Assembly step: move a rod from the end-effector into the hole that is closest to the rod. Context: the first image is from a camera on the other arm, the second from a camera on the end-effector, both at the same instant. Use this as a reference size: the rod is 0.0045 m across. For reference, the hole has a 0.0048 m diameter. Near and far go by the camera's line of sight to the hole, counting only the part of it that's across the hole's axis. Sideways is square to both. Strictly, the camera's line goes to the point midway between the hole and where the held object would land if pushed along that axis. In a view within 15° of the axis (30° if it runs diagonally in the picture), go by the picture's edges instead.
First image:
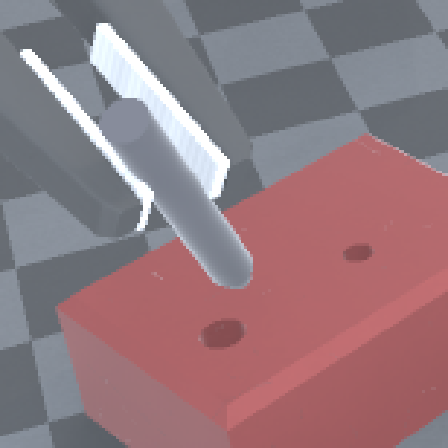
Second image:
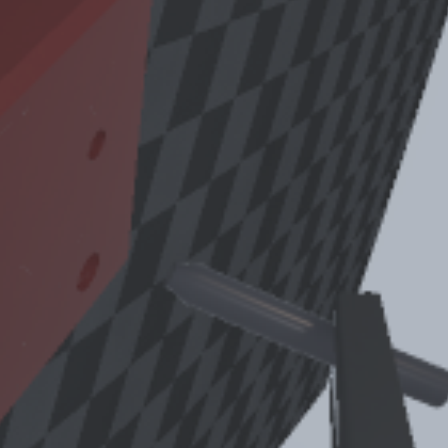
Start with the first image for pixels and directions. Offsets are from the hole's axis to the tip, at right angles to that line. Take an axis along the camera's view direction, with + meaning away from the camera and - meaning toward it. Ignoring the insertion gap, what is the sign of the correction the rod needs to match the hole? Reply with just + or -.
+

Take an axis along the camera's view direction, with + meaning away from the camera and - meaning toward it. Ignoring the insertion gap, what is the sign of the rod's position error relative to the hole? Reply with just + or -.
-

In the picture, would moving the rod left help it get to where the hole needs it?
Yes

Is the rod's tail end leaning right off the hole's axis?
no

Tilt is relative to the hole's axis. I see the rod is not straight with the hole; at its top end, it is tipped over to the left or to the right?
It is tipped to the left.

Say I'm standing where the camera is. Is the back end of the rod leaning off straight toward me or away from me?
Toward

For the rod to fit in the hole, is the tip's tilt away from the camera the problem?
Yes
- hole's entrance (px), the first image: (222, 333)
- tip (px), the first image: (238, 277)
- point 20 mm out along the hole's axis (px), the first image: (186, 176)
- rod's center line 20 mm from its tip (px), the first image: (176, 191)
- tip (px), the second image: (170, 273)
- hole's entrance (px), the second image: (88, 272)
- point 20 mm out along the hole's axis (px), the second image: (262, 344)
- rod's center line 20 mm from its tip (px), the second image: (334, 345)
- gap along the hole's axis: 8.0 mm
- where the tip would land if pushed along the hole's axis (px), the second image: (103, 245)
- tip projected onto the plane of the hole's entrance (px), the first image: (252, 338)

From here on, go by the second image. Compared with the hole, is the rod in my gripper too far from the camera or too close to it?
It's too far from the camera.

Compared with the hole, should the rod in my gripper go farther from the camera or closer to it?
It should go closer to the camera.
